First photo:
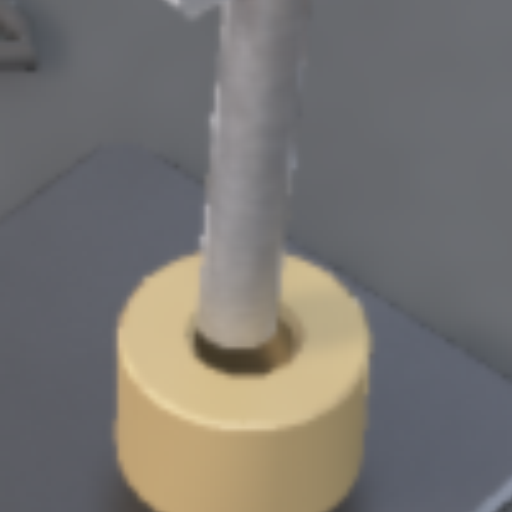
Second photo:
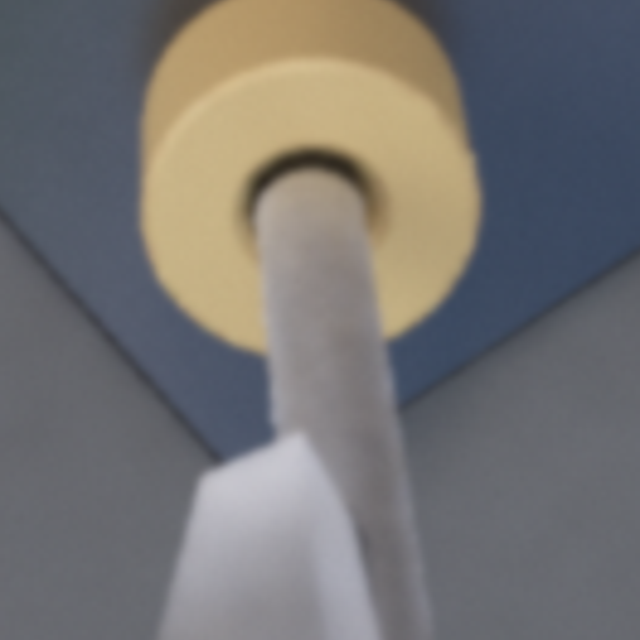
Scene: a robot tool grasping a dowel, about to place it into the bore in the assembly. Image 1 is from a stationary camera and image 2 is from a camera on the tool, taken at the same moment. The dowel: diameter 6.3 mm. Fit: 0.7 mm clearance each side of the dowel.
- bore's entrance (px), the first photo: (244, 334)
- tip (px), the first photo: (236, 326)
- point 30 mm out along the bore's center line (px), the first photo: (257, 46)
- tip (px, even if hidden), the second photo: (309, 213)
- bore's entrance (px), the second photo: (312, 214)
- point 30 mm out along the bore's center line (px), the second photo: (338, 488)
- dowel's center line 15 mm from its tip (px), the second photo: (326, 350)
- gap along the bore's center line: 1.3 mm
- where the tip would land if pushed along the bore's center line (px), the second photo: (308, 203)
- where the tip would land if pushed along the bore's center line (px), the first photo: (235, 337)
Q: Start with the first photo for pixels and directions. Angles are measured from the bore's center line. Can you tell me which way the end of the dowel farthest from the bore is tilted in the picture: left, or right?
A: Right
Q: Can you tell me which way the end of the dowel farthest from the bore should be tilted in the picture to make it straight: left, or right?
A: Left
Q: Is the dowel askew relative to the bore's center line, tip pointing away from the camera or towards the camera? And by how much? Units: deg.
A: 1.7° towards
